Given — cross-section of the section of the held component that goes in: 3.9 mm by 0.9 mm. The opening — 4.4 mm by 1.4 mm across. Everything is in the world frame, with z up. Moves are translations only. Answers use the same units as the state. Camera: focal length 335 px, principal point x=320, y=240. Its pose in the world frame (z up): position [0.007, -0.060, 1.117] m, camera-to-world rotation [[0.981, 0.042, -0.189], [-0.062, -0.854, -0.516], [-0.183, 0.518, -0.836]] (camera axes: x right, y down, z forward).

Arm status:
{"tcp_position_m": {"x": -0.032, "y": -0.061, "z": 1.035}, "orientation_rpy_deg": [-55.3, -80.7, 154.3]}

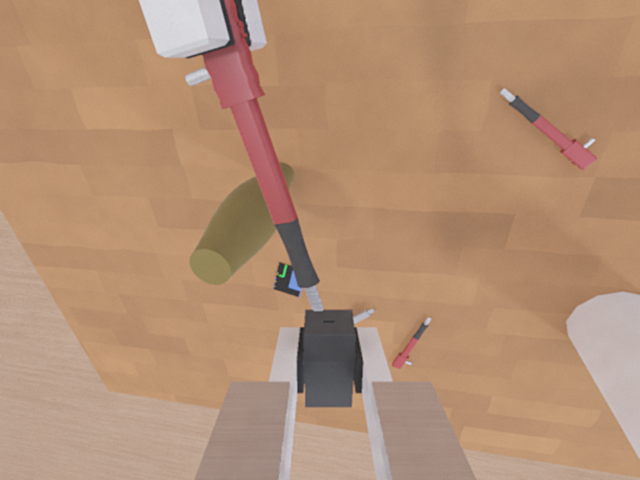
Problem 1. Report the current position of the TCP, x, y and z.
{"x": -0.032, "y": -0.061, "z": 1.035}
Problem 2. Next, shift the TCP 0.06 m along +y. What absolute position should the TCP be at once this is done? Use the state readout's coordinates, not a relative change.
{"x": -0.032, "y": -0.001, "z": 1.035}
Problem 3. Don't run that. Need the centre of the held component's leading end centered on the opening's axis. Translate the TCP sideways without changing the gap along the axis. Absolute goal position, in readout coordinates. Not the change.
{"x": -0.030, "y": -0.062, "z": 1.027}
